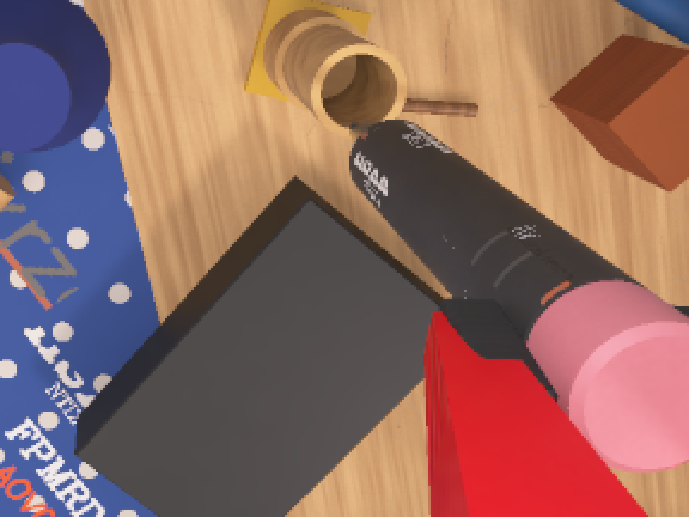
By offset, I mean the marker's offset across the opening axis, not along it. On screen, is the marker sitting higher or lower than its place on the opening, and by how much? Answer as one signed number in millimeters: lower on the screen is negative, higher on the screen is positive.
-6.0 mm
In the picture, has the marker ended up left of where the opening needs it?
Yes
